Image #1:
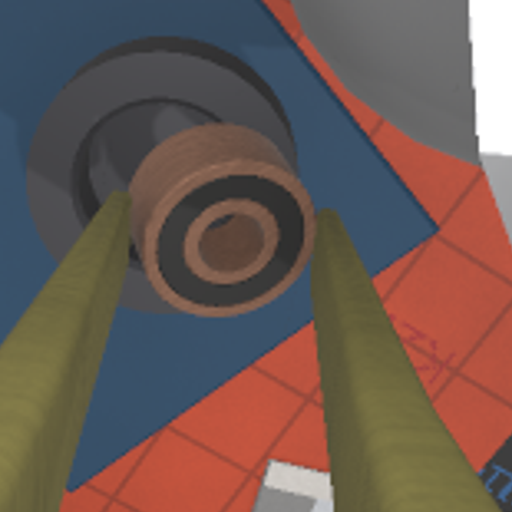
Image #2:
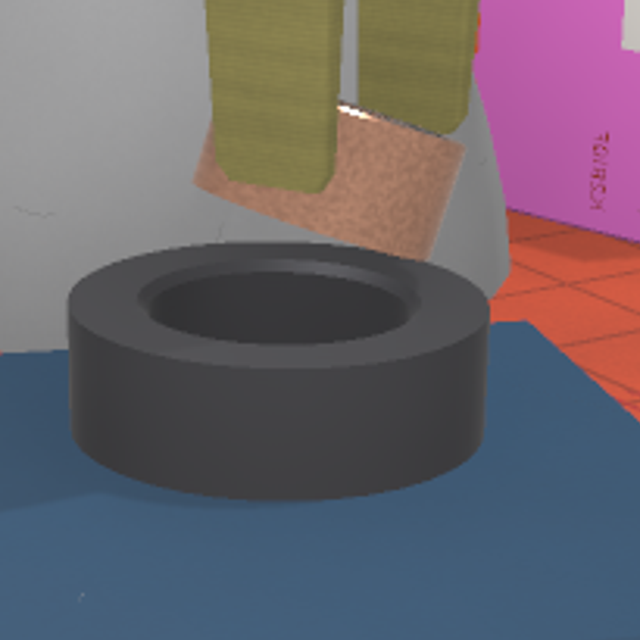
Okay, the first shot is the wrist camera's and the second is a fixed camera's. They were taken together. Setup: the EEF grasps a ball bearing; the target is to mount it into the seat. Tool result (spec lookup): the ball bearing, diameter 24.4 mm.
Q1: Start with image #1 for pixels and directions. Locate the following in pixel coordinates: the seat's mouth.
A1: (162, 189)
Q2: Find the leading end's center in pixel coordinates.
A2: (210, 201)
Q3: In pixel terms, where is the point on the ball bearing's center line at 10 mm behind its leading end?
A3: (228, 237)
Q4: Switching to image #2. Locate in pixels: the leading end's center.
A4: (310, 220)
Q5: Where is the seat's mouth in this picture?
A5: (279, 299)
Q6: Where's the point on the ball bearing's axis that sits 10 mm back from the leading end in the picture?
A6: (342, 121)
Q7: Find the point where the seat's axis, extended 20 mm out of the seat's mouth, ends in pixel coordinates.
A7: (282, 92)
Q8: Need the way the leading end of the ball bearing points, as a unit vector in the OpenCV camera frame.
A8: [-0.31, 0.93, 0.19]
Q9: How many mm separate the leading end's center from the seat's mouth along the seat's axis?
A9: 6.0 mm
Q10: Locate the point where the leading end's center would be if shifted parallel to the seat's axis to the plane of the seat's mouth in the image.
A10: (309, 280)
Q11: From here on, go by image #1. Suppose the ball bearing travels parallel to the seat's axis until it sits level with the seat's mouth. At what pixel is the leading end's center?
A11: (211, 188)
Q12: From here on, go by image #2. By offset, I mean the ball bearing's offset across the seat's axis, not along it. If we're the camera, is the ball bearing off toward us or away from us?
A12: away from us
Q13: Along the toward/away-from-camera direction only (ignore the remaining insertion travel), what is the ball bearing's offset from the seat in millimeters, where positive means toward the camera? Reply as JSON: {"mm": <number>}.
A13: {"mm": -6.6}
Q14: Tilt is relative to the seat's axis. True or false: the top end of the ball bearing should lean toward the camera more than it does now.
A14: True
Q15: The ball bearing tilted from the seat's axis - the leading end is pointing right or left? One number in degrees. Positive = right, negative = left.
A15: -17
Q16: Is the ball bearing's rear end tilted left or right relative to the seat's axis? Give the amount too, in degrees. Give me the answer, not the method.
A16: 17° right
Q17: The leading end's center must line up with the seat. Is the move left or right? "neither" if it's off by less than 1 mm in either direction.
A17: Left
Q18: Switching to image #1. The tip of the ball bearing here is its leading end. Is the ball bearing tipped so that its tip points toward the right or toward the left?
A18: Its tip points toward the left.
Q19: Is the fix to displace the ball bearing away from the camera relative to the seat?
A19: Yes
